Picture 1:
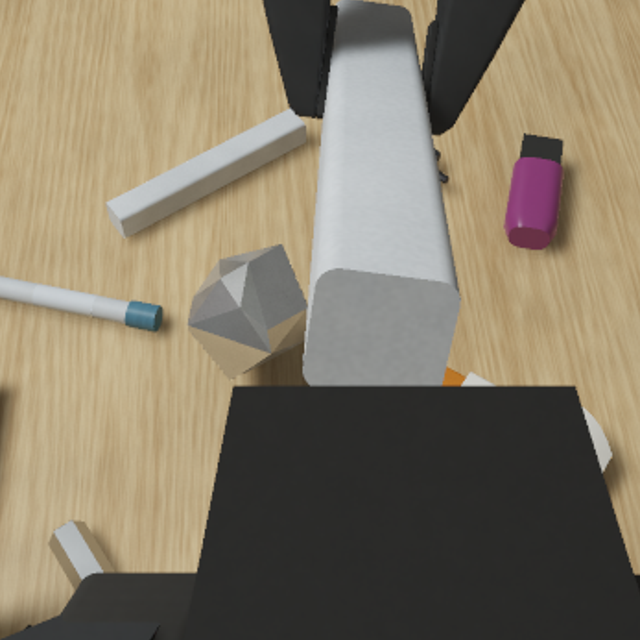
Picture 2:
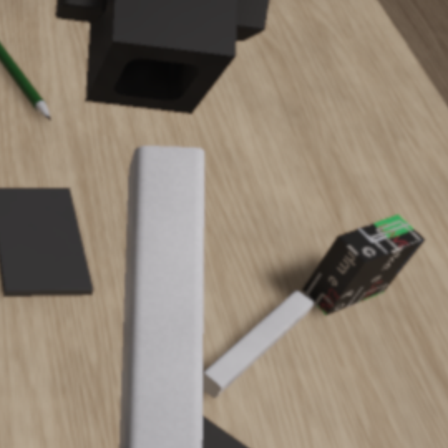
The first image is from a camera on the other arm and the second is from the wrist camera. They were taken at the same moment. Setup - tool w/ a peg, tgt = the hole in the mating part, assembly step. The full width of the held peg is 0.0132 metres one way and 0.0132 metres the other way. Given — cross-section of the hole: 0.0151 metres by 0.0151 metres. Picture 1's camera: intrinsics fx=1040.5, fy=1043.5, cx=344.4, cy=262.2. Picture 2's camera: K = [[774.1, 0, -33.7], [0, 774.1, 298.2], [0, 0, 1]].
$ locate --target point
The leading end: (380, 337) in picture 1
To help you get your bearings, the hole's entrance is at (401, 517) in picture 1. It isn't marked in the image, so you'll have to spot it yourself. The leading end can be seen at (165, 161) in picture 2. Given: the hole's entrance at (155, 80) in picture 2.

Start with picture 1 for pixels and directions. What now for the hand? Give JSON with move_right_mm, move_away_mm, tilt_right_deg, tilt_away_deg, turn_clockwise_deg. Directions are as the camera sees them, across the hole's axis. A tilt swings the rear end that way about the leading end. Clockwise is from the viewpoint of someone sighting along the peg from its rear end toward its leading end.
{"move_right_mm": 1.2, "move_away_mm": 3.9, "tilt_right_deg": 0, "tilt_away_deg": 1, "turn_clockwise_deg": 9}
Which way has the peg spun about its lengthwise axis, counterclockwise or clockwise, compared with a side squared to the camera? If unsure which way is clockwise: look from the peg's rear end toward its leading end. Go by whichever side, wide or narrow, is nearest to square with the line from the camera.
Counterclockwise
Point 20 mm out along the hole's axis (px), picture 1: (394, 371)
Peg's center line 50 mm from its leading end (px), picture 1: (372, 135)
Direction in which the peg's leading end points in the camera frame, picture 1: [-0.01, 0.48, -0.88]
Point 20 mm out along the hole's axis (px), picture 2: (152, 169)
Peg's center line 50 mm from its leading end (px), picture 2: (159, 415)
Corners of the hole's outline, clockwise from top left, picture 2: (129, 56), (204, 65), (178, 102), (110, 93)
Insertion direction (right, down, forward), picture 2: [0.09, -0.97, 0.24]
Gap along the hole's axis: 20 mm
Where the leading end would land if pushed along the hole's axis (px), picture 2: (167, 71)
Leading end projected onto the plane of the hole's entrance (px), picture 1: (383, 478)
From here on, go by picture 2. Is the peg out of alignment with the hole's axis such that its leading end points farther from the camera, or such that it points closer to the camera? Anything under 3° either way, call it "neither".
neither
